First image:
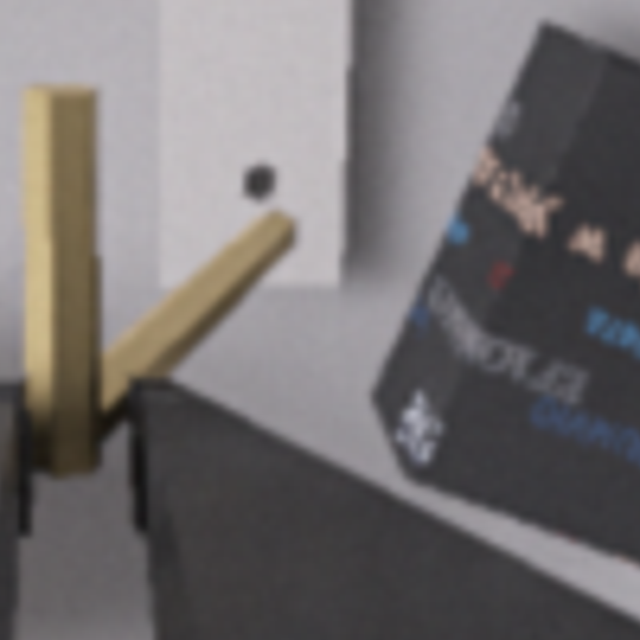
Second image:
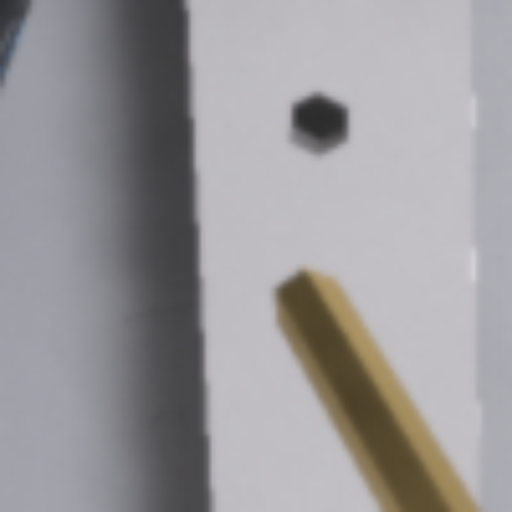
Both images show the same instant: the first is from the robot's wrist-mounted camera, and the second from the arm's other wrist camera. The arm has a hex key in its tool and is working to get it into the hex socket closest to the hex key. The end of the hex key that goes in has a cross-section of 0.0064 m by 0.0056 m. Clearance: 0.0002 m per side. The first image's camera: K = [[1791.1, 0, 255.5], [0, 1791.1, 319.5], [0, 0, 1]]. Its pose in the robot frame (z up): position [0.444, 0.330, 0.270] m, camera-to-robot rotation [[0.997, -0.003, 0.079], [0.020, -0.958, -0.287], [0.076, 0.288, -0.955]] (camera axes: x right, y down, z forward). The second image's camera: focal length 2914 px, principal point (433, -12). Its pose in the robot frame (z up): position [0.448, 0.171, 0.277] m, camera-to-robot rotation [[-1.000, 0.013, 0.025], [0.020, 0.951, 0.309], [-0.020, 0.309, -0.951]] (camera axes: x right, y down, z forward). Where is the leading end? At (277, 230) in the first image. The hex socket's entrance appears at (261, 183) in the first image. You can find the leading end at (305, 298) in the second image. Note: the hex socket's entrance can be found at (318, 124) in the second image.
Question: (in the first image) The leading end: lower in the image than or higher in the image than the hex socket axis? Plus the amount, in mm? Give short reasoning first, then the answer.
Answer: Leading end at (277, 230), hex socket at (261, 183)
Gap along the axis ≈ 37.4 mm
Pushed straight in, it lands at (255, 170)
Its miss has a component of 13.4 px toward the top of the picture
Scale that way ≈ 6.54 px/mm
Offset = 13.4 / 6.54 = 2.0 mm
So: 2.0 mm higher
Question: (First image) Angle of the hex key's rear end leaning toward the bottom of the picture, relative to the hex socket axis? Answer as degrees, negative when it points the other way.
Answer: -2
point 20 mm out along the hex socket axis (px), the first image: (273, 214)
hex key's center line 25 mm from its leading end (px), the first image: (231, 274)
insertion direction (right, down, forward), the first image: [-0.08, -0.29, 0.95]
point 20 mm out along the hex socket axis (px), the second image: (305, 201)
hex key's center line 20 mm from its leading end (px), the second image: (365, 401)
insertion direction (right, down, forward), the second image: [0.02, -0.31, 0.95]
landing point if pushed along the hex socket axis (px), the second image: (328, 143)
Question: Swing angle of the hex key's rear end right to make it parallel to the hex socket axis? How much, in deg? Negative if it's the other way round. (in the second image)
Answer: -17
